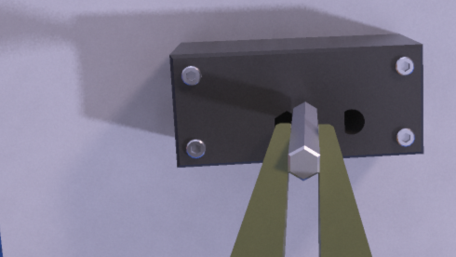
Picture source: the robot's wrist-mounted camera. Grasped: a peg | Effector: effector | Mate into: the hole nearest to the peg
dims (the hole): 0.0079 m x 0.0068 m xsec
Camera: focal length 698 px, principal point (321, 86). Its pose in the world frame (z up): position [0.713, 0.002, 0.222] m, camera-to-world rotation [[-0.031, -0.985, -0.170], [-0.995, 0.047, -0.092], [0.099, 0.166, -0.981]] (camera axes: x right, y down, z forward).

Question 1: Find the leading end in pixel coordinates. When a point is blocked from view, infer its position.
(304, 114)
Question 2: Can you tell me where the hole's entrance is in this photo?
(287, 125)
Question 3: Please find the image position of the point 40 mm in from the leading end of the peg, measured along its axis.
(304, 151)
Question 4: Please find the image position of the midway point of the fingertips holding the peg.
(304, 131)
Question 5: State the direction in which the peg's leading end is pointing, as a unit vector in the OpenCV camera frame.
[-0.02, -0.15, 0.99]
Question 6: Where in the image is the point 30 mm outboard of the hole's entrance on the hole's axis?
(294, 154)
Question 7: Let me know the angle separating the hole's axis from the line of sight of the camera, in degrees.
13 degrees
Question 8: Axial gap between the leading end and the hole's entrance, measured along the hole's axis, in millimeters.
Unclear from nearly end-on: roughly 0 to 10 mm. A side view would help.
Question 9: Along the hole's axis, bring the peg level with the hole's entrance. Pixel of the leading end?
(303, 110)
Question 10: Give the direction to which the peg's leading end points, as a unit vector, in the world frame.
[-0.02, -0.08, -1.00]
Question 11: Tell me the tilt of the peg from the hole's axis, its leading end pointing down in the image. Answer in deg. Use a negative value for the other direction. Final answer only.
+1
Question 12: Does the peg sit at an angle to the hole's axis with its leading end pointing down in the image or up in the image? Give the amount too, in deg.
down, 1 degree
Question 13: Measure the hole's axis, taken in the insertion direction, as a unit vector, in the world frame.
[0.00, 0.00, -1.00]
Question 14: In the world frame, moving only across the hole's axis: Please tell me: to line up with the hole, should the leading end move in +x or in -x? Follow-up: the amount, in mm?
-x, 4 mm
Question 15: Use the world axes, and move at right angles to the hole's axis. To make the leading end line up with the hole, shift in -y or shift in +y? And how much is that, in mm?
+y, 4 mm
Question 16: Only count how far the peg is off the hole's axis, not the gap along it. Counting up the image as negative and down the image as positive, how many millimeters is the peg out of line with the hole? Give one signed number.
-4 mm
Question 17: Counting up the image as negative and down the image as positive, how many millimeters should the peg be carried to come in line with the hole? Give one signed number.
+4 mm
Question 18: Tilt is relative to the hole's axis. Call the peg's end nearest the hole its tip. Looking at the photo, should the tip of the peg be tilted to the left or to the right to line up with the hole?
To the left.
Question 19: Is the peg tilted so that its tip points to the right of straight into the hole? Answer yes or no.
yes
